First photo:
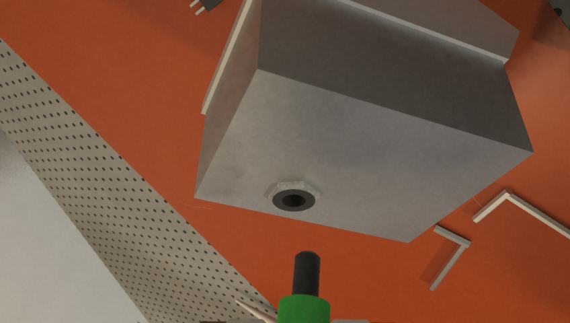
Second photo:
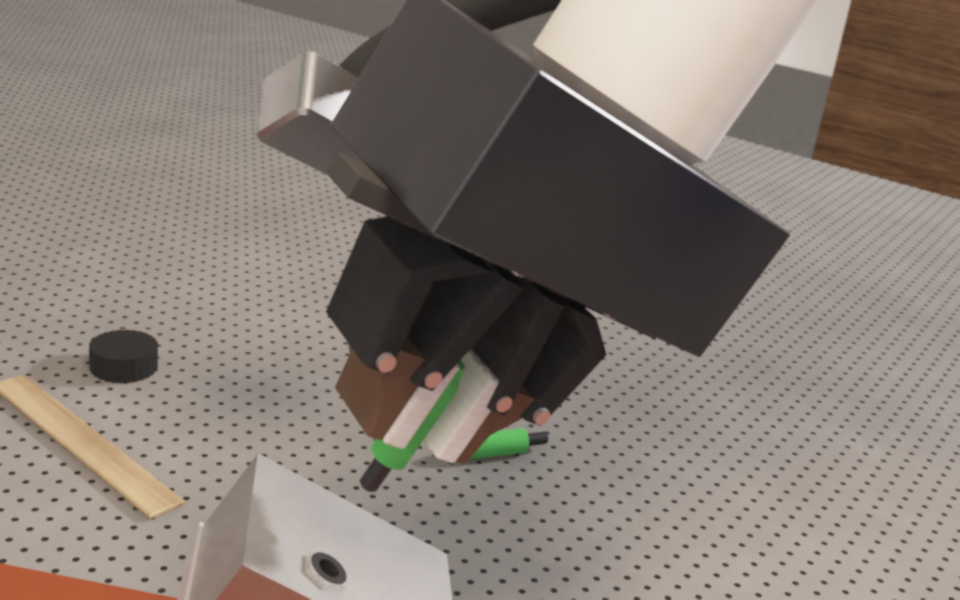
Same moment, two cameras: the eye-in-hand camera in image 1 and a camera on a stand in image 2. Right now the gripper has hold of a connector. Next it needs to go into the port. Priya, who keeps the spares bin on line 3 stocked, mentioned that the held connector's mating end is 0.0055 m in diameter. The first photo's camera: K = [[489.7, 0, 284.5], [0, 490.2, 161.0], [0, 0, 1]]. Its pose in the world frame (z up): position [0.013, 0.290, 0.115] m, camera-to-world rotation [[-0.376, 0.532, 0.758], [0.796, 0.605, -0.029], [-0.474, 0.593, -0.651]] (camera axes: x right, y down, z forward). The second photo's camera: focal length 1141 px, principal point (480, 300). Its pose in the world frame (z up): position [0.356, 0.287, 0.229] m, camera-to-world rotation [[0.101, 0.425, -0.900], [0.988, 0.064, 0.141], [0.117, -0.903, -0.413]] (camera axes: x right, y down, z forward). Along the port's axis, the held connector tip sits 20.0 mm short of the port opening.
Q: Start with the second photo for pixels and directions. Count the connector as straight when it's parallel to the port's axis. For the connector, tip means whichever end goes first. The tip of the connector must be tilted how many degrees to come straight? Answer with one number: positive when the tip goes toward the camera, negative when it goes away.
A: +2°
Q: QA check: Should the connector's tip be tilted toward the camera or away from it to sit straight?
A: The tip should be tilted 2° toward the camera.
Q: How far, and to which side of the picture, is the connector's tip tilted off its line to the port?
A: 4° to the right
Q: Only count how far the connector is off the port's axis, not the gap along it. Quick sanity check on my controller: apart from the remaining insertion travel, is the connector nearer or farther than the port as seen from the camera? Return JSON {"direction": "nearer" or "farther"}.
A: {"direction": "farther"}
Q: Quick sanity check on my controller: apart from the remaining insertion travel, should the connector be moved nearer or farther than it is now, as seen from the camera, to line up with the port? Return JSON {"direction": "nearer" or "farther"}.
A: {"direction": "nearer"}
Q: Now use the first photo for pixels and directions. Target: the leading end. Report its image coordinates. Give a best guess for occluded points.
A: (307, 254)
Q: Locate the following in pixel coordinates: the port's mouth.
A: (293, 200)
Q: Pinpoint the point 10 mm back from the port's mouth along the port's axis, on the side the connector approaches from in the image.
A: (293, 235)
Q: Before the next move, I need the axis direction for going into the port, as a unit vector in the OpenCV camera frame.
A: [0.01, -0.82, 0.58]
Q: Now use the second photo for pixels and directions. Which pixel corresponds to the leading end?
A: (367, 486)
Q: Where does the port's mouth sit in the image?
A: (328, 568)
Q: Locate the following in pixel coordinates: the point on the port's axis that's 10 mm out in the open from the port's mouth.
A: (350, 541)
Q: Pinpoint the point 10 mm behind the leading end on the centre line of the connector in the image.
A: (386, 459)
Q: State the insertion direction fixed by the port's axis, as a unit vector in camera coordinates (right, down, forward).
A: [-0.59, 0.75, 0.29]
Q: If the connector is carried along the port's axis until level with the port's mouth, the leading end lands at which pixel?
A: (325, 539)
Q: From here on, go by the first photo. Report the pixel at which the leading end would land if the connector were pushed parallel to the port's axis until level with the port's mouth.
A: (306, 176)
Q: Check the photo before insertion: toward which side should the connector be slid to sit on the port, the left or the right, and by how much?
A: The left, 3.3 mm
